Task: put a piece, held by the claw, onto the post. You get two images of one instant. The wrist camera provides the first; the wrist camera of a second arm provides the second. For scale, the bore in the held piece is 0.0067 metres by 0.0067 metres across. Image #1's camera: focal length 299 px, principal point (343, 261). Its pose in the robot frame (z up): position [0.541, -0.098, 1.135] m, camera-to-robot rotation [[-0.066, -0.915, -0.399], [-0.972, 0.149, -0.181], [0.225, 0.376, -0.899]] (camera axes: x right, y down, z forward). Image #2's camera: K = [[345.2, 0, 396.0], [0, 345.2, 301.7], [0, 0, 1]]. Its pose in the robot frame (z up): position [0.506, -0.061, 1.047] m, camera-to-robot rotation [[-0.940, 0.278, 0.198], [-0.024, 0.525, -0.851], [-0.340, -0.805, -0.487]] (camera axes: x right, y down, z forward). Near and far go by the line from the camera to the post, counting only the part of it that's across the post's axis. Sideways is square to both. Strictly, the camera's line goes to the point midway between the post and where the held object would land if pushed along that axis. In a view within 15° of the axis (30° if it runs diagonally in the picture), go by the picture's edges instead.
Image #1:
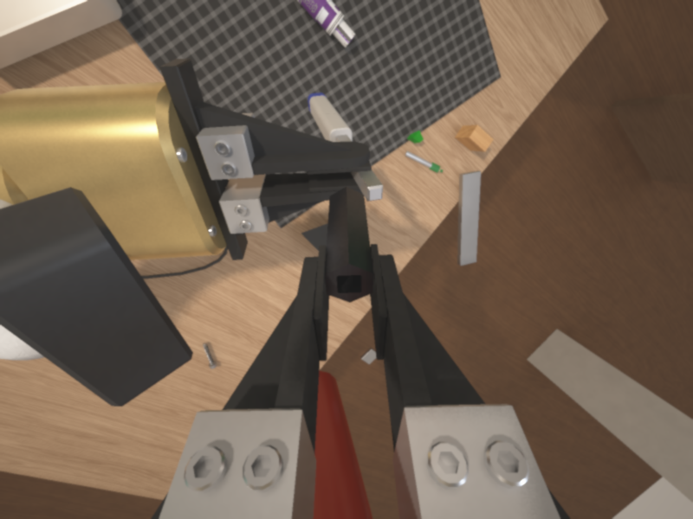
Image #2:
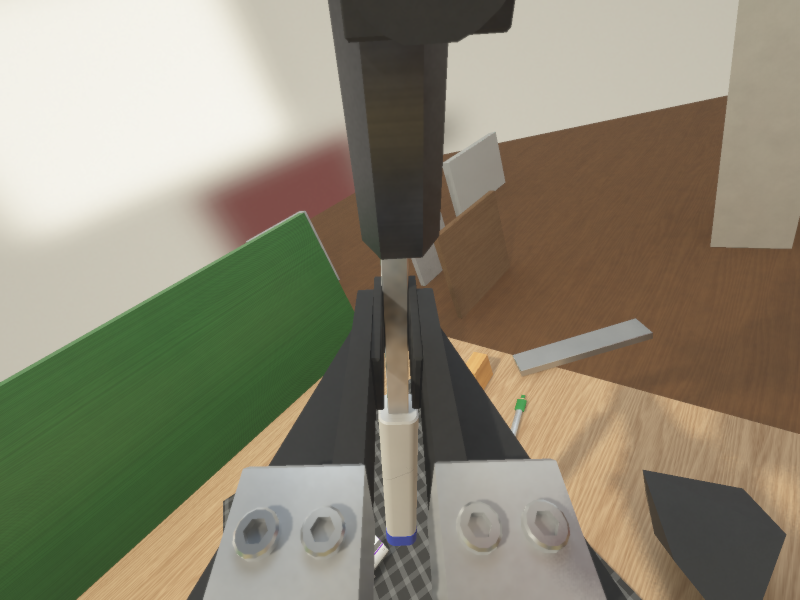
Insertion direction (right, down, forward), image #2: [0.02, 0.85, 0.52]

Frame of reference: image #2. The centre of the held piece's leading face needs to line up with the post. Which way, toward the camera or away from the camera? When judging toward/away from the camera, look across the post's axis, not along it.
Away

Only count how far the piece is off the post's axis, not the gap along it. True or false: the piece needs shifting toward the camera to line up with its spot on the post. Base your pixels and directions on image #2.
False
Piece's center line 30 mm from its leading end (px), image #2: (391, 48)
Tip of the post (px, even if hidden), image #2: (393, 226)
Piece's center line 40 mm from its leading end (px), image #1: (349, 275)
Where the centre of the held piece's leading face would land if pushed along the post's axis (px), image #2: (400, 247)
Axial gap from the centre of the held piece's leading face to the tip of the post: 2 mm

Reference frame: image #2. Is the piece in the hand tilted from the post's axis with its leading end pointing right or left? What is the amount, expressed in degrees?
Right, 2°

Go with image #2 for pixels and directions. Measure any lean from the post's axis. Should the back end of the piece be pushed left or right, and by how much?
Right, 2°
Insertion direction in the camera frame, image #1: [-0.23, -0.65, 0.72]
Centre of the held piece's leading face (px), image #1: (347, 204)

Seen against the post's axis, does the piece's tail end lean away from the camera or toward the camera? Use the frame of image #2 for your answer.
Toward

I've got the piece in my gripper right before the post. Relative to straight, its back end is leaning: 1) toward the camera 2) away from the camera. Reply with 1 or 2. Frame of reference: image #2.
1
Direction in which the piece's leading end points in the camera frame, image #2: [0.05, 0.71, 0.70]
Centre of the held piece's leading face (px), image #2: (400, 239)
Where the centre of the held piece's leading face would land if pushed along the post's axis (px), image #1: (346, 201)
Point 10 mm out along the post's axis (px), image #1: (384, 207)
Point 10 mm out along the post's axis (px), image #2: (392, 180)
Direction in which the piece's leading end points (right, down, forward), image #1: [-0.01, -0.65, 0.76]
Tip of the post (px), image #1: (375, 194)
